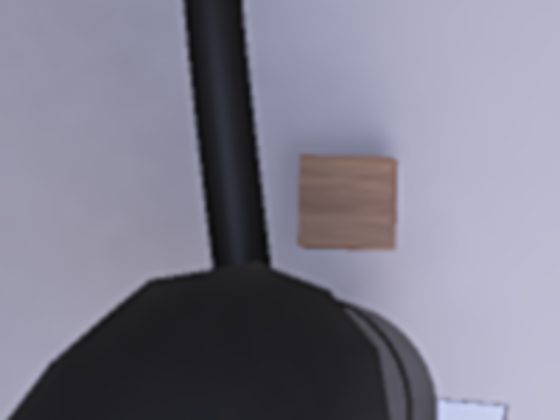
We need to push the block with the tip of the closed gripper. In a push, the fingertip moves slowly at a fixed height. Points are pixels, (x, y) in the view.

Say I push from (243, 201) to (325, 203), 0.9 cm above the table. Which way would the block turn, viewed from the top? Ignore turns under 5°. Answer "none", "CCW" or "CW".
none
